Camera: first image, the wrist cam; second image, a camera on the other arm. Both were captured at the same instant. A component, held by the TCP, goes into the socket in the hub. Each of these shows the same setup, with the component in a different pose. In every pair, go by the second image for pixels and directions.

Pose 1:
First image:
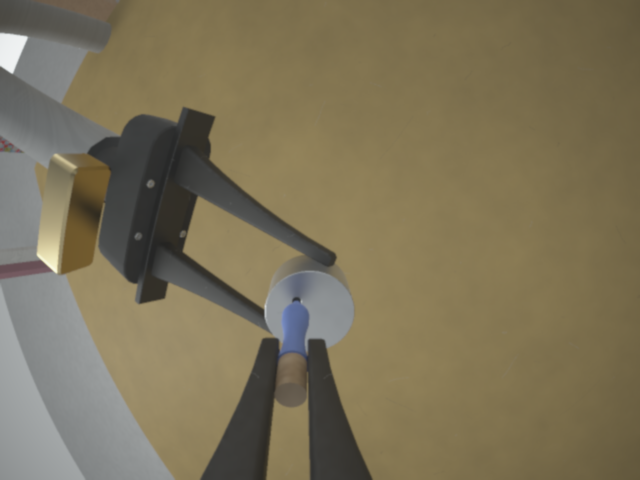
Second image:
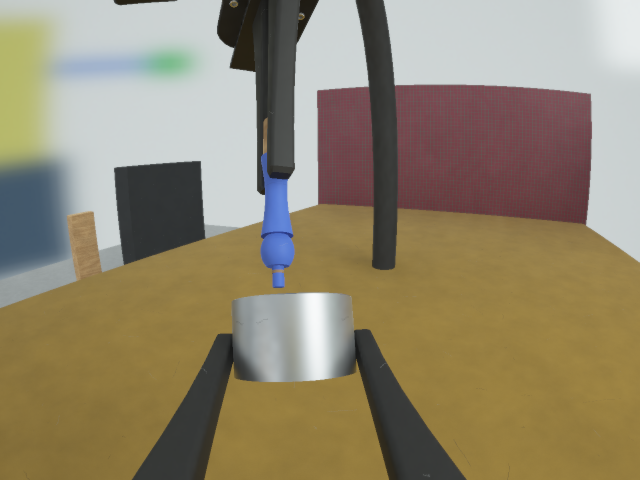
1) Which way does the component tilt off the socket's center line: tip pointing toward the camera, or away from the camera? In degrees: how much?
away, 0.3°
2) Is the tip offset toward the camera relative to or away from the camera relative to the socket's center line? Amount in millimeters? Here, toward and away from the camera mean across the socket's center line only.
0 mm
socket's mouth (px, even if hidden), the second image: [278, 298]
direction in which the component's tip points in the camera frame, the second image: [0.06, 0.96, -0.27]

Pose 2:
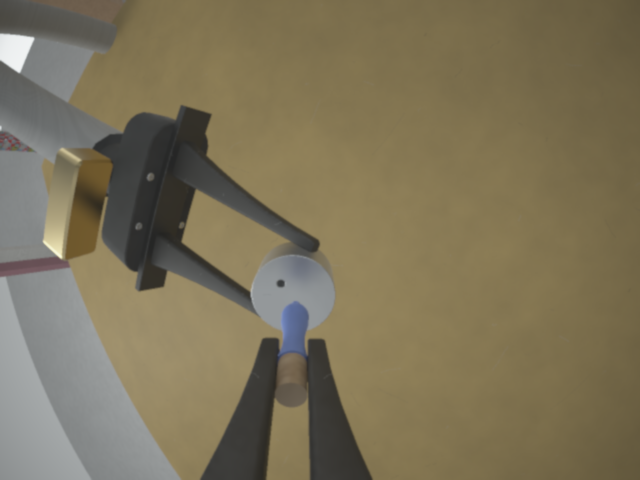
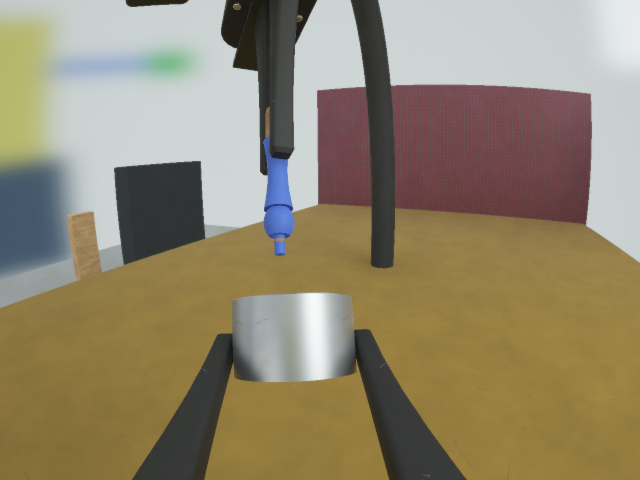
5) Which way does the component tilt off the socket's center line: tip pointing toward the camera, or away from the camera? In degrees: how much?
toward, 1.2°
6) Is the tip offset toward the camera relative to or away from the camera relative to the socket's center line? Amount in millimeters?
away, 8 mm
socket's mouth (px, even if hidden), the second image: [278, 298]
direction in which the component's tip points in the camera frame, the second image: [0.07, 0.95, -0.29]

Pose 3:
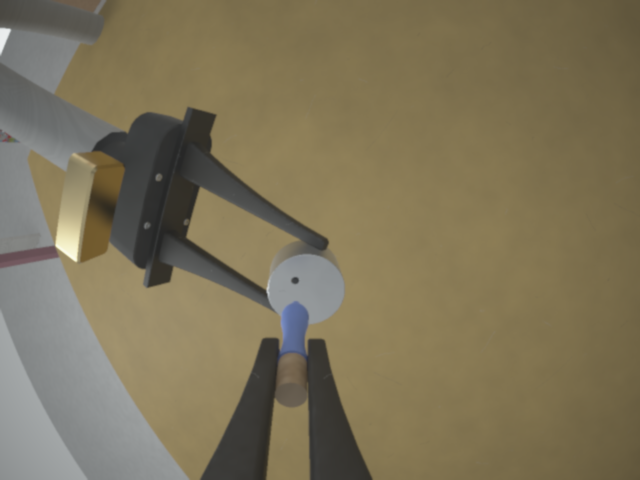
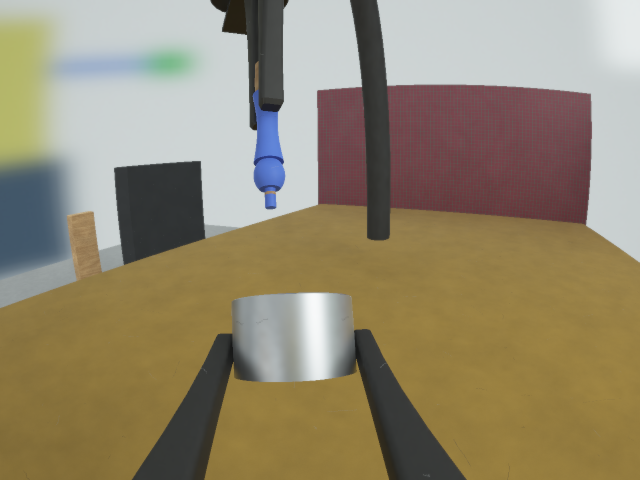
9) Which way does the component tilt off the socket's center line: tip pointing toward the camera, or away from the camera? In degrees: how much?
away, 2.8°
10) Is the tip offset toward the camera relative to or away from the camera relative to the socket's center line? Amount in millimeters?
toward, 1 mm
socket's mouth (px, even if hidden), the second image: [278, 298]
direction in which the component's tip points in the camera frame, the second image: [0.09, 0.97, -0.22]

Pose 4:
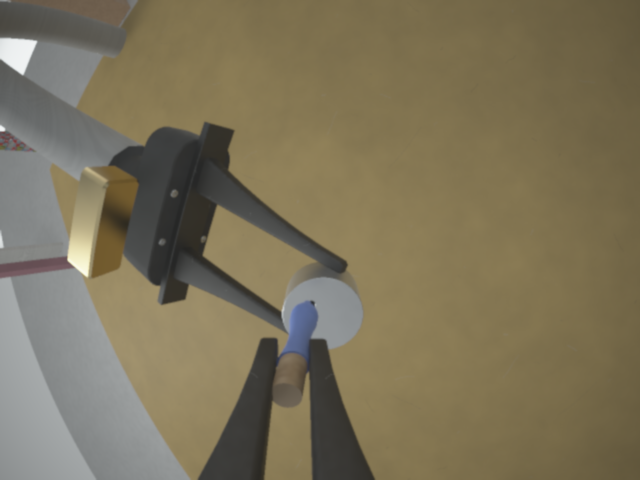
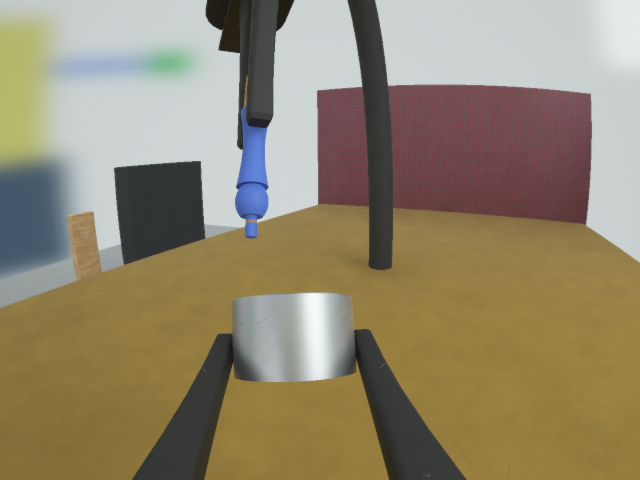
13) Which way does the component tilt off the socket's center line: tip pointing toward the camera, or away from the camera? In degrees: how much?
away, 3.9°
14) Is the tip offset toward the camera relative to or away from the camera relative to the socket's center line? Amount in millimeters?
toward, 4 mm
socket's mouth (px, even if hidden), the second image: [278, 298]
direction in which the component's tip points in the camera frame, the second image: [0.02, 0.98, -0.21]

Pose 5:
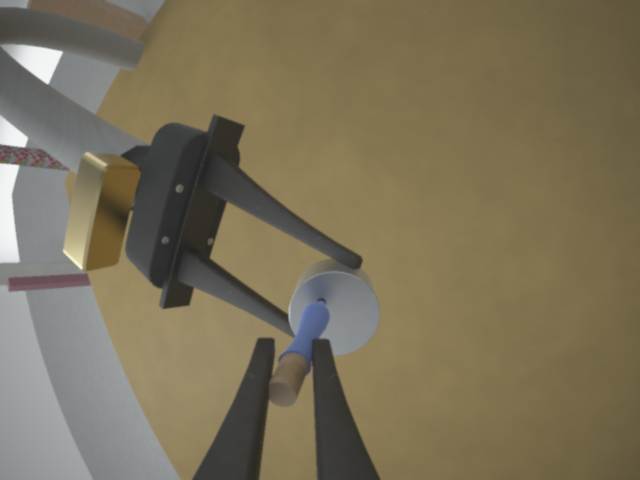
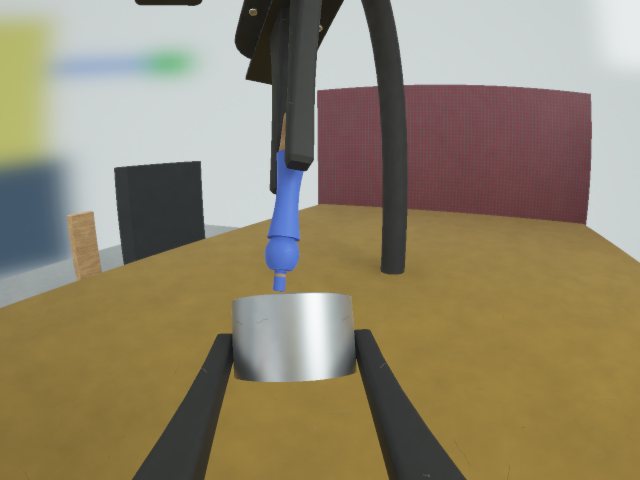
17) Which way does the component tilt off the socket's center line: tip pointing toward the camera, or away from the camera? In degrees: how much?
away, 6.6°
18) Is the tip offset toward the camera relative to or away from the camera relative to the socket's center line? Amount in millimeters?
0 mm
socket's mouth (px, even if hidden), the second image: [278, 298]
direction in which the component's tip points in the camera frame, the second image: [-0.08, 0.98, -0.17]
